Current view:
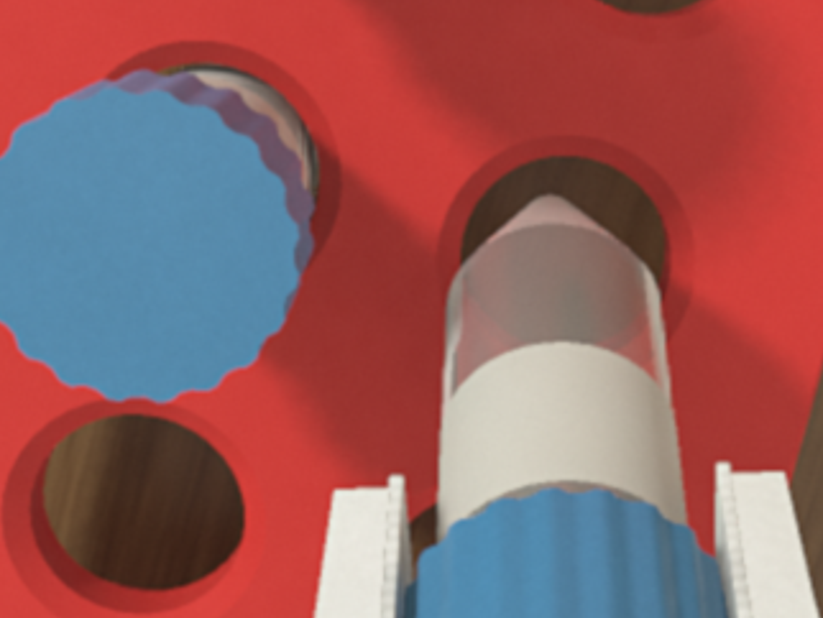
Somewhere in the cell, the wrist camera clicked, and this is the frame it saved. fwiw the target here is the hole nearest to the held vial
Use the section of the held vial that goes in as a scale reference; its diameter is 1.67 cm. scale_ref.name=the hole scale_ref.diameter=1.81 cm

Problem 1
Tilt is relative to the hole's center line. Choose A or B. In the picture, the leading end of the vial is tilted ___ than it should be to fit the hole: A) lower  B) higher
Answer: B
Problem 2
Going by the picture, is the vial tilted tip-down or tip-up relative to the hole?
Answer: tip-up
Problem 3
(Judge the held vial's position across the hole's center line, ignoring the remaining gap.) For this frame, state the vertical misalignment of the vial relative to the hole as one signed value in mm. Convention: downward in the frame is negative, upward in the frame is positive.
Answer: +4.2 mm
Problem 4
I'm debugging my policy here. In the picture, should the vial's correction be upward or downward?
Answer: Downward
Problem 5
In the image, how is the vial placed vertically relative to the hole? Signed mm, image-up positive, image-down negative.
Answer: +4.2 mm
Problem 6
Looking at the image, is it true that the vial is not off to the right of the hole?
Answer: Yes
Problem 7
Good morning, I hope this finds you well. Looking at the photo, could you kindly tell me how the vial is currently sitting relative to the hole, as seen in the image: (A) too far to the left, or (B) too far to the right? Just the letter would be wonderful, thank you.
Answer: A
